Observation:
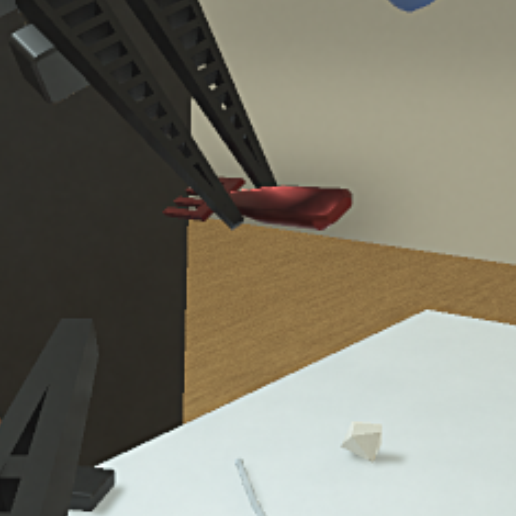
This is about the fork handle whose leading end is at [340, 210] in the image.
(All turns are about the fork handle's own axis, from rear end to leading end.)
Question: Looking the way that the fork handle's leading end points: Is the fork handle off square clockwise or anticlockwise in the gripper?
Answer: Clockwise

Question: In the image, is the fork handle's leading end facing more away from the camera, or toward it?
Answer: Toward
